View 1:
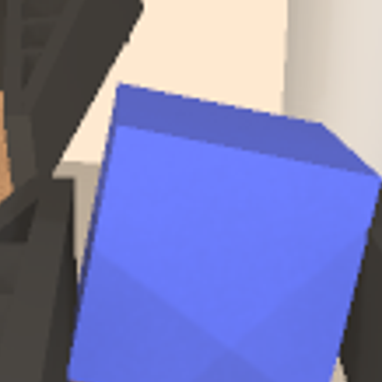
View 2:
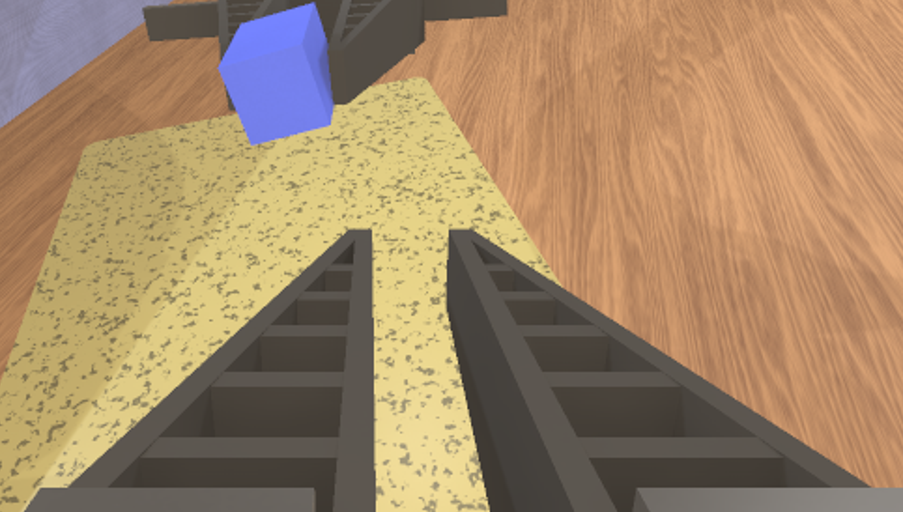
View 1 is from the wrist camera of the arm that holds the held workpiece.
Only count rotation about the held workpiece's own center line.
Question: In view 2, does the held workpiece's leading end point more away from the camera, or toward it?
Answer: toward

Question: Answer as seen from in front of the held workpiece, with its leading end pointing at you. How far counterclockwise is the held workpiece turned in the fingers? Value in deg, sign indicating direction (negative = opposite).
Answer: 11

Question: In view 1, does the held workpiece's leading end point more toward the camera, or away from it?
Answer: away
